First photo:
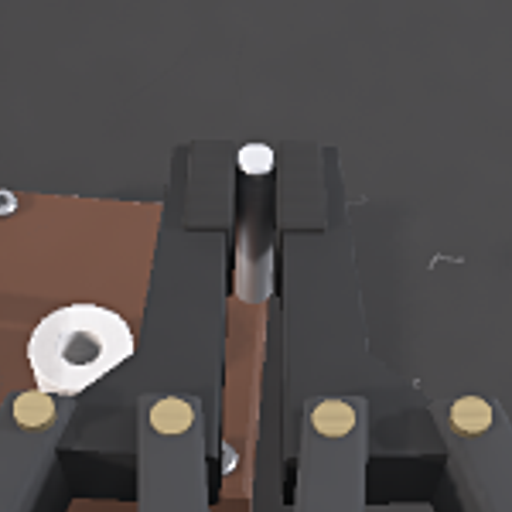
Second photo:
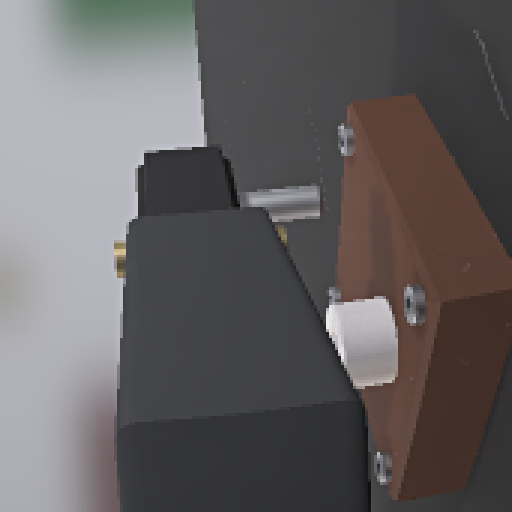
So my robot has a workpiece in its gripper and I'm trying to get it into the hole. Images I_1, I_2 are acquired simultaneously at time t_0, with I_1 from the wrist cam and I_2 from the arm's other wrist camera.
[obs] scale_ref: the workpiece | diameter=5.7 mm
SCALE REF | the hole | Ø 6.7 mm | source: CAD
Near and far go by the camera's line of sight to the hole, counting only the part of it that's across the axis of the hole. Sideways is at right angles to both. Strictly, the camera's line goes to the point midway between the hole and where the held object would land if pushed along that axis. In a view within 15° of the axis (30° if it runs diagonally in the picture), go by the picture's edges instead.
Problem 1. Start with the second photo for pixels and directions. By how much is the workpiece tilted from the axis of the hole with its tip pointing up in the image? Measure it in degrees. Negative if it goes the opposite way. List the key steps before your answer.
Tip at [319, 200]
10 mm back along its center line: [263, 206]
If it were straight, that would be at [263, 206]
The difference has a component of 0.2 px up in the image
At about 5.63 px/mm, that's 0.2 / 5.63 = 0.0 mm
Its tail end leans asin(0.0 / 10) = 0° that way
So: 0
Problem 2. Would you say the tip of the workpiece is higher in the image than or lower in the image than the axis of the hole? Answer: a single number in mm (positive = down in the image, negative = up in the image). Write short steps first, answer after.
Tip at [319, 200], hole at [334, 347]
Gap along the axis ≈ 1.6 mm
Pushed straight in, it lands at [328, 199]
Its miss has a component of 148.7 px up in the image
Scale that way ≈ 5.47 px/mm
Offset = 148.7 / 5.47 = 27.2 mm
So: -27.2
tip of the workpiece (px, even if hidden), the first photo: [253, 291]
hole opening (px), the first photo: [80, 345]
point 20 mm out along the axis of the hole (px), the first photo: [62, 266]
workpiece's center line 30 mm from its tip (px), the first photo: [256, 160]
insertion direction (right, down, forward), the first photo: [-0.02, 0.80, 0.60]
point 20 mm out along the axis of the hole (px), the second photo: [225, 361]
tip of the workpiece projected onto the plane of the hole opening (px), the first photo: [253, 297]
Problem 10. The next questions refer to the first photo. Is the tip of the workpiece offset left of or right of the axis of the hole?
right
